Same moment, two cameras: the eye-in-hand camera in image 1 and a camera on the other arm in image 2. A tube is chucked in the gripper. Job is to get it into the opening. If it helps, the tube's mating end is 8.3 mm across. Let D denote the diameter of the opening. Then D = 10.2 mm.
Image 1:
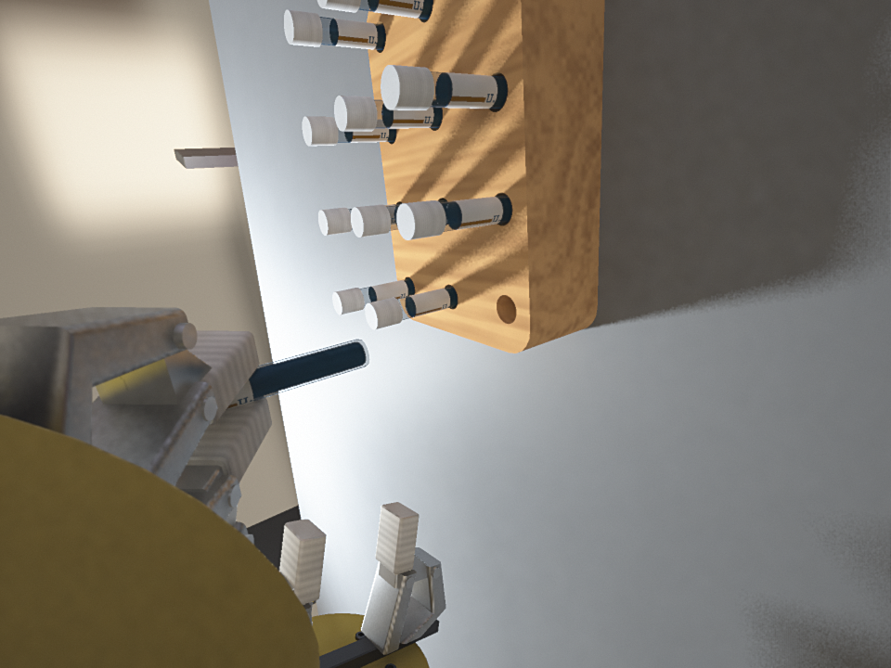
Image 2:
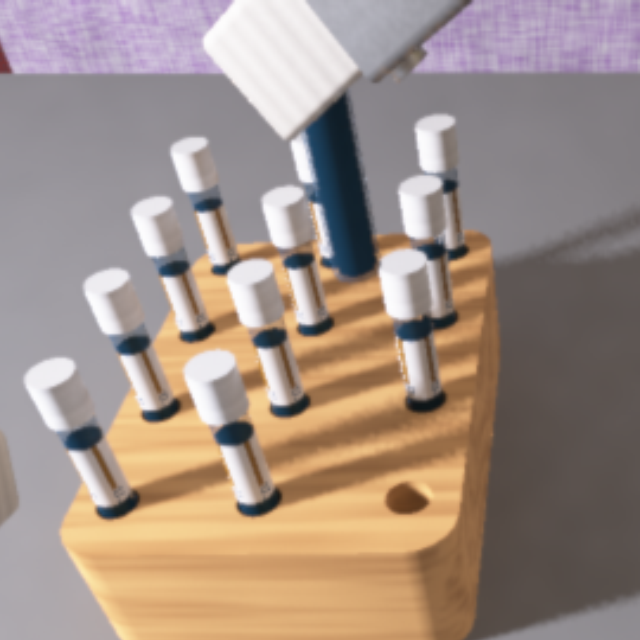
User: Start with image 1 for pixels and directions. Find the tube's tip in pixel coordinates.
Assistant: [363, 352]
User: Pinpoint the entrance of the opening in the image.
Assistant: [506, 309]
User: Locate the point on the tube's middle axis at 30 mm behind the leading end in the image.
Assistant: [254, 383]
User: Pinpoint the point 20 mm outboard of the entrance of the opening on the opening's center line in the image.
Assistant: [459, 322]
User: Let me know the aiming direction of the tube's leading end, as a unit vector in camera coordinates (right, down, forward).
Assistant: [0.82, -0.26, 0.51]
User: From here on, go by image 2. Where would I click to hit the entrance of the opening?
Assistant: [408, 497]
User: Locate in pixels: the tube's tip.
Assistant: [358, 271]
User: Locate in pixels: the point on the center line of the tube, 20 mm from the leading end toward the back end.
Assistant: [333, 153]
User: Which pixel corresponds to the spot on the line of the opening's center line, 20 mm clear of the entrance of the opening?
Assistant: [393, 423]
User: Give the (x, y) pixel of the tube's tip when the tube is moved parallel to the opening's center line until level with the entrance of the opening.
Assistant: [405, 500]
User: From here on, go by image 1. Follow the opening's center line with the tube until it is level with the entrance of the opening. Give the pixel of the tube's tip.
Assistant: [505, 311]
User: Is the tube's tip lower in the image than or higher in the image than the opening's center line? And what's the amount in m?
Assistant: lower, 0.0005 m
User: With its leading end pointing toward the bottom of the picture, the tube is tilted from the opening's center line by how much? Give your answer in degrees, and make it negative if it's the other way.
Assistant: 0
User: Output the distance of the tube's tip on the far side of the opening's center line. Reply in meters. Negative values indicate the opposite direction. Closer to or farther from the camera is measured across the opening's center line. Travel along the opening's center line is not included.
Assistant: 0.0007
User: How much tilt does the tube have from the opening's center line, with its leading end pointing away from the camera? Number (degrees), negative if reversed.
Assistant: 0
